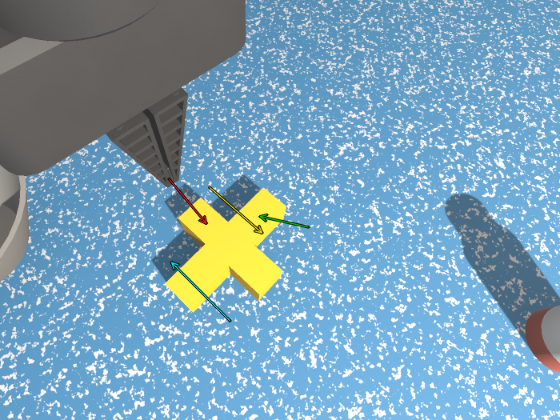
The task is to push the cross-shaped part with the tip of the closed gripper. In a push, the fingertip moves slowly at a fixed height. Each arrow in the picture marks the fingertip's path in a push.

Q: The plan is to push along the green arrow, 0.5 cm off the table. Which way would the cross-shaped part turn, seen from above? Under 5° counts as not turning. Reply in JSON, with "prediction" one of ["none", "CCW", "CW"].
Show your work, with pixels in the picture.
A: The push goes from [308, 227] to [260, 216].
In the picture, it goes mostly left.
The center of mass is at [229, 248].
The push's line passes above the center of mass.
Pushing left, above the center of mass, turns it counterclockwise.
Answer: {"prediction": "CCW"}
